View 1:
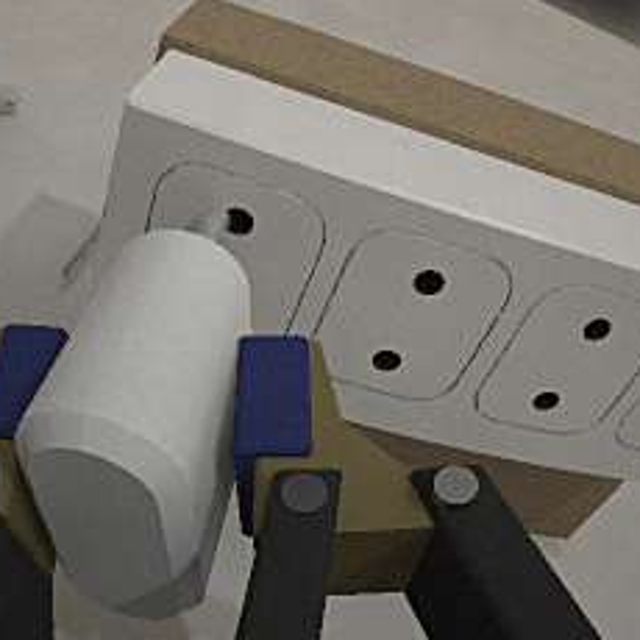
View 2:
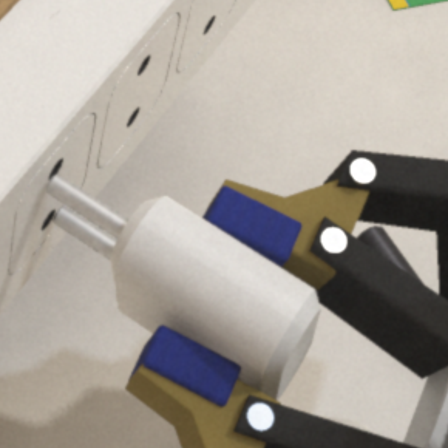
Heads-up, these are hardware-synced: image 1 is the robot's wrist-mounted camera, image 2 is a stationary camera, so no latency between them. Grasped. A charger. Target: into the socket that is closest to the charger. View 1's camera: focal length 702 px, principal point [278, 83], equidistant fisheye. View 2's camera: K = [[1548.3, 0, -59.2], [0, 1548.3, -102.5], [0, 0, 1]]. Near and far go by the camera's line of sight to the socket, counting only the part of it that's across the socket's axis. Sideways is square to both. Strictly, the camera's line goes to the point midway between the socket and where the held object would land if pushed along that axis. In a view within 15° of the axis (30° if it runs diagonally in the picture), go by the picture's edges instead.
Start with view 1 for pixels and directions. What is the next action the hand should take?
Roll the charger 15.9° clockwise, as seen from its tail end. Shift the charger 0.8 mm to the right and 0.7 mm further from the camera. Then slide it straight in.
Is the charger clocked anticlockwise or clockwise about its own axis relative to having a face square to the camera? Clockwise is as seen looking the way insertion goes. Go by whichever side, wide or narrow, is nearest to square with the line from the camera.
anticlockwise
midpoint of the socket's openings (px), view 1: [223, 265]
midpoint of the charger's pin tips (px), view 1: [219, 264]
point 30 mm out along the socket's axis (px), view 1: [176, 392]
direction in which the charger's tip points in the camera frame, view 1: [0.15, -0.36, 0.92]
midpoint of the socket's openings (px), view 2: [52, 195]
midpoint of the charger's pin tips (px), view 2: [54, 198]
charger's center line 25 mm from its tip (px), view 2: [159, 266]
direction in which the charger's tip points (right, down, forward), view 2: [-0.80, -0.46, 0.39]
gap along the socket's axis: 1.0 mm
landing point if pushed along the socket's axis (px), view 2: [50, 195]
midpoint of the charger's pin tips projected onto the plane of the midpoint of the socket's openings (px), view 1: [220, 261]
